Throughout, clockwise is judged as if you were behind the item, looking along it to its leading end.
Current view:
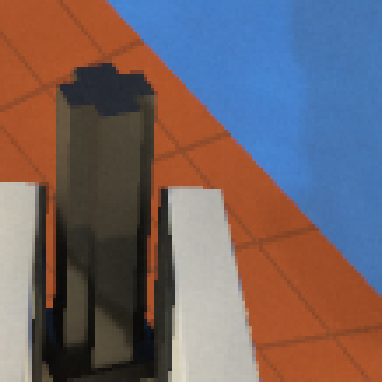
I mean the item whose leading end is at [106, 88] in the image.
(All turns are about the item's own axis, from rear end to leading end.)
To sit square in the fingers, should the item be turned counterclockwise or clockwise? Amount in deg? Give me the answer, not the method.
Counterclockwise, 19 degrees
